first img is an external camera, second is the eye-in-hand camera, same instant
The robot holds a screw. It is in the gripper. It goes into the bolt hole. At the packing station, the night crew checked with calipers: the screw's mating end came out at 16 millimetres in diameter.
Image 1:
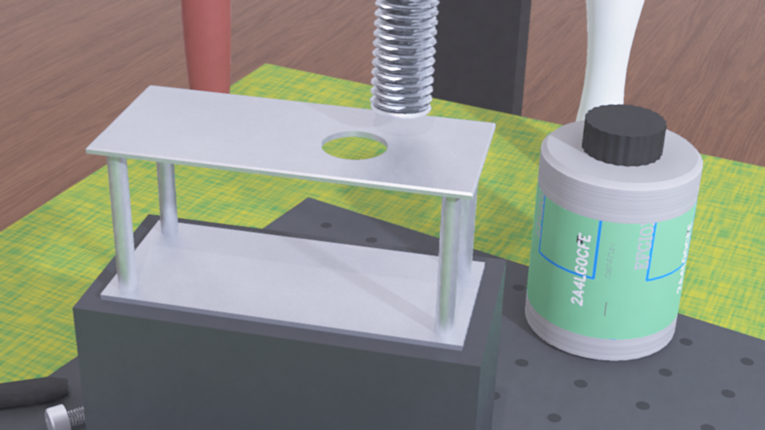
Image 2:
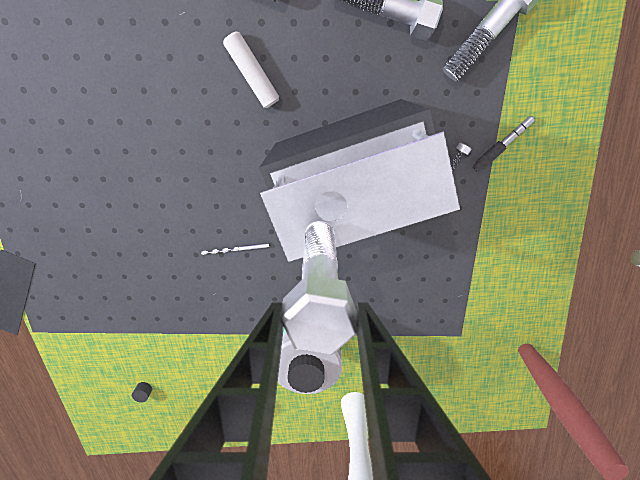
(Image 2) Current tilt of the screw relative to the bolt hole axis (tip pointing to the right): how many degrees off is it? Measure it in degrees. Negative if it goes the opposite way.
0
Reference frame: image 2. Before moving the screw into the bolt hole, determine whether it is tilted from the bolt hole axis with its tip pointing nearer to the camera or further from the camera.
Nearer
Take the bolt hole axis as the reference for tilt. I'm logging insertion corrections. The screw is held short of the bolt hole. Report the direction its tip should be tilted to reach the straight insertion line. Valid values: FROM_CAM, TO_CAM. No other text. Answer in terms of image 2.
FROM_CAM
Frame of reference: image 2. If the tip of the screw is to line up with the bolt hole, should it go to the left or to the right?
Right
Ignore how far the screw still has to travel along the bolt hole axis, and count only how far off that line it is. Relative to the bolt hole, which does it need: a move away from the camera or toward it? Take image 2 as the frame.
toward
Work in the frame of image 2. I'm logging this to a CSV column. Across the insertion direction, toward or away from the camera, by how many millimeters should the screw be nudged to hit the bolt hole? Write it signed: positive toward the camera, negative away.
13
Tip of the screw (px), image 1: [400, 109]
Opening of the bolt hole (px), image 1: [354, 145]
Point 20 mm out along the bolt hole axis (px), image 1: [355, 71]
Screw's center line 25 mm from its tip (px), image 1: [406, 14]
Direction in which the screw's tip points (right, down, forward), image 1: [-0.05, 0.90, 0.42]
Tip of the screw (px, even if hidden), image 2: [320, 234]
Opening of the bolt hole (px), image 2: [331, 206]
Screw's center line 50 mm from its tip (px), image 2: [320, 287]
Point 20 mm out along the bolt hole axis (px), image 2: [331, 219]
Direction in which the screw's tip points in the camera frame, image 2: [0.00, -0.45, 0.89]
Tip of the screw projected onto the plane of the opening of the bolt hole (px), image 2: [320, 229]
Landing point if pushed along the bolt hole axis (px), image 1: [399, 133]
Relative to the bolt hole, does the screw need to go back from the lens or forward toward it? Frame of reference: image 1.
Forward toward the lens, 8 mm.
